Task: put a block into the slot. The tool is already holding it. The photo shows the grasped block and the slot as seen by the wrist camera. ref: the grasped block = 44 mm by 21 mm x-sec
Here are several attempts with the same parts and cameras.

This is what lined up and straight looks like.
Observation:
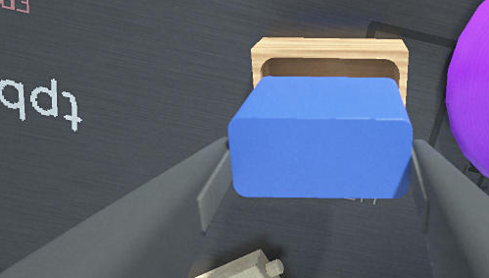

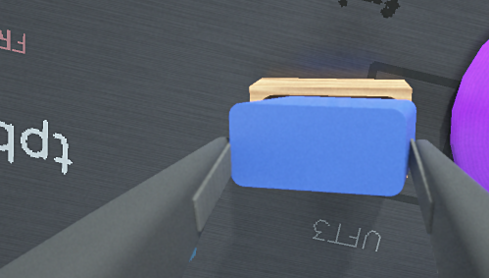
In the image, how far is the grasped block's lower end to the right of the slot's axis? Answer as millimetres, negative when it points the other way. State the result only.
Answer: 5.7
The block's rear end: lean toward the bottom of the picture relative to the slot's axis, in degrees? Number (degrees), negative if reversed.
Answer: -6
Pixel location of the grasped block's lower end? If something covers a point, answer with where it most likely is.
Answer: [347, 130]

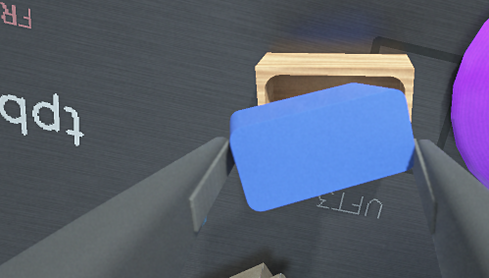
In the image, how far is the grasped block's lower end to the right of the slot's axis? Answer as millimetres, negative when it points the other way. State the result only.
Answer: -9.4
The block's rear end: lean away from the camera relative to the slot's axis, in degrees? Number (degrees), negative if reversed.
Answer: -14
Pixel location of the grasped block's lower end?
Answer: [303, 128]

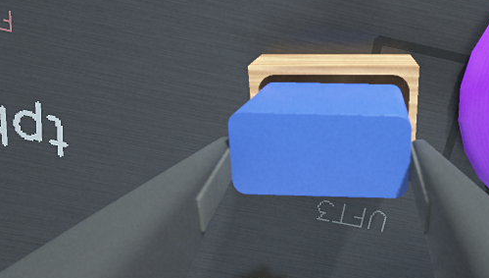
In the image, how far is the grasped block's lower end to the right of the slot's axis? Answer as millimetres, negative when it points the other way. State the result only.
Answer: -0.6
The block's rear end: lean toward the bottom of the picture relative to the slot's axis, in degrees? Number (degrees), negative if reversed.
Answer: -1
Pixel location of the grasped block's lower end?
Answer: [332, 116]
